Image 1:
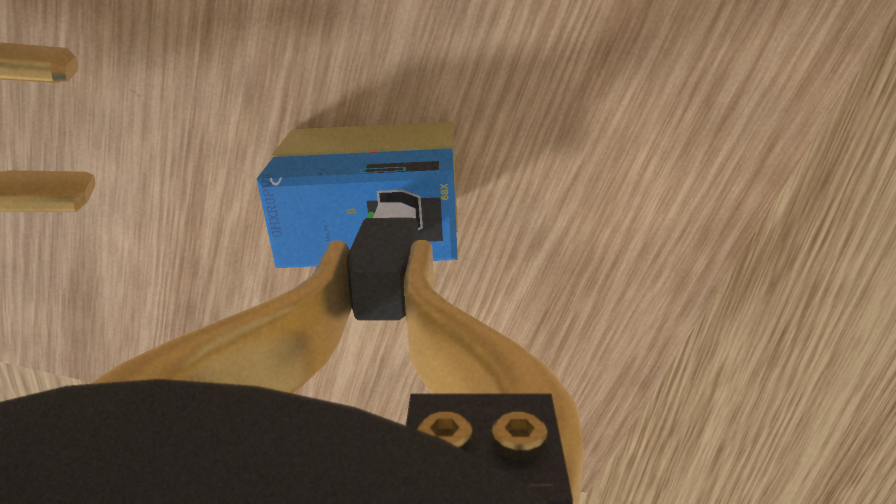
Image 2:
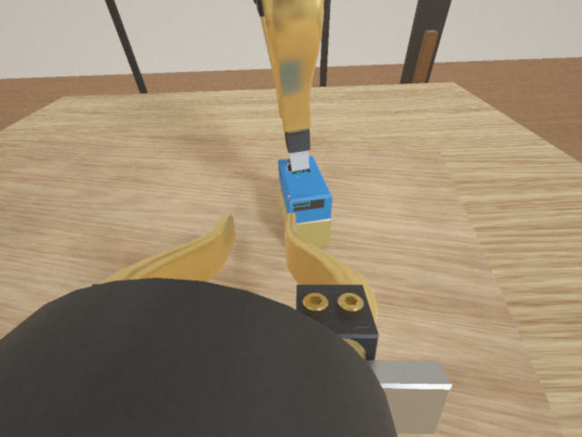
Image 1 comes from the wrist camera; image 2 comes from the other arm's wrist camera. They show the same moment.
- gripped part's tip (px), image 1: (398, 222)
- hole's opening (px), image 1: (400, 213)
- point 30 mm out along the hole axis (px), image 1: (392, 266)
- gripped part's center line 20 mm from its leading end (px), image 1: (389, 252)
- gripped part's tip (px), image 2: (299, 166)
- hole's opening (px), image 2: (295, 166)
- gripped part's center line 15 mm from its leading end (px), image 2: (298, 147)
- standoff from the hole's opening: 1 mm
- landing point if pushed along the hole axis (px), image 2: (299, 167)
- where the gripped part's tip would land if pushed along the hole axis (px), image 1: (398, 221)

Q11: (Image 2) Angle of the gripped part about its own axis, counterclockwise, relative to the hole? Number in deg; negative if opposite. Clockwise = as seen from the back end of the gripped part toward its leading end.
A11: -1

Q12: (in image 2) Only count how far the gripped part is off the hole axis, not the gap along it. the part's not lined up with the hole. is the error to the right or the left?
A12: to the right

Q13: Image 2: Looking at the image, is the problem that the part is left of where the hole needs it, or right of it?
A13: It's right of it.

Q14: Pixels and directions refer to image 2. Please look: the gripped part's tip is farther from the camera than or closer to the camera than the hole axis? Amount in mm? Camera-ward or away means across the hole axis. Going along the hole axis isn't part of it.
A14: 0 mm

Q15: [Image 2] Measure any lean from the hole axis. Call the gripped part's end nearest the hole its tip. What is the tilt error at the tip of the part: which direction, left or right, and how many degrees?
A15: Right, 3°

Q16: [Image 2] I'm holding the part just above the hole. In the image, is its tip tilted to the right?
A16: Yes

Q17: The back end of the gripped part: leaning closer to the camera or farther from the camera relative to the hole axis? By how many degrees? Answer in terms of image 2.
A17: 3° closer

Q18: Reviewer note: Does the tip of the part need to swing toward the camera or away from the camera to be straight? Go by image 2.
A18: The tip needs to swing 3° toward the camera.

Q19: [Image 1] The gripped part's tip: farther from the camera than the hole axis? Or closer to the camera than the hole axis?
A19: farther

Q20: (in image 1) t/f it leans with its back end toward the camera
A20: true

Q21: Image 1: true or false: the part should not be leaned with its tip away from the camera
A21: true

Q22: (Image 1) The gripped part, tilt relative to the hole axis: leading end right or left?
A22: right

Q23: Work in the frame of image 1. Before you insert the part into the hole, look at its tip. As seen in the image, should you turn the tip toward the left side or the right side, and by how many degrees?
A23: The left side, 3 degrees
